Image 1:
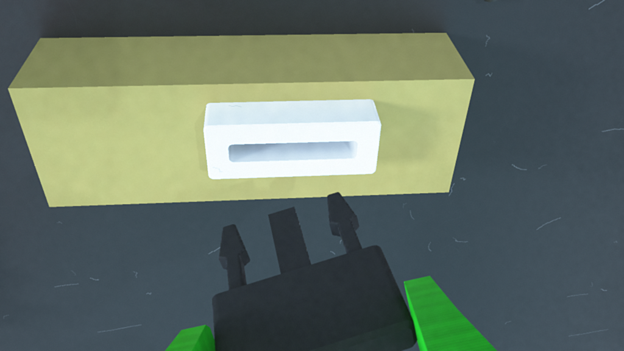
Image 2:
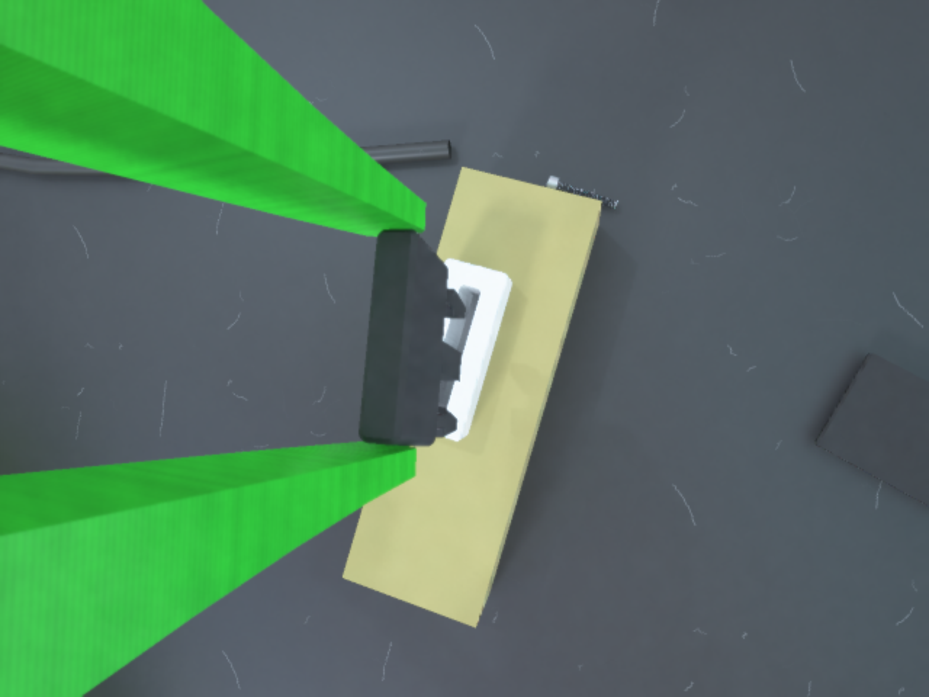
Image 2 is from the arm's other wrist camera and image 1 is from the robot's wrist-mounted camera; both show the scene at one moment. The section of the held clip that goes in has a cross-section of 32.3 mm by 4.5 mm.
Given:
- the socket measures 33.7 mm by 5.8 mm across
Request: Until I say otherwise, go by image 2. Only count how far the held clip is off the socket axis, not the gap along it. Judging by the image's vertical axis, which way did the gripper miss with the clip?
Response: Down
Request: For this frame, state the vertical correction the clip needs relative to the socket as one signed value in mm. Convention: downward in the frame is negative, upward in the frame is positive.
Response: +4.8 mm
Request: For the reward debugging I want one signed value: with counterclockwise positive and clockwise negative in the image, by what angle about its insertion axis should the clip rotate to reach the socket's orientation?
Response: -13.9°
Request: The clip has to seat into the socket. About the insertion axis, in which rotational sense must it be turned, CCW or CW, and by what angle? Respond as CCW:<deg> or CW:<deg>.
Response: CW:13.9
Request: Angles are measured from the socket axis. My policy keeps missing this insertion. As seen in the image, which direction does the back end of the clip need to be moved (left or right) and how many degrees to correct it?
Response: Right, 3.2 degrees
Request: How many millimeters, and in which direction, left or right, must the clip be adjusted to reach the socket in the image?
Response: 3.5 mm, left
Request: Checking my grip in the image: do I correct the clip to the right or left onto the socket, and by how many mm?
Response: Left, 3.5 mm
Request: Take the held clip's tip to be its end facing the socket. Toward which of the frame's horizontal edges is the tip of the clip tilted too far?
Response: Toward the bottom edge
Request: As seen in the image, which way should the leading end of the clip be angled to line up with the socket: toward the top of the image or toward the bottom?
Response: top
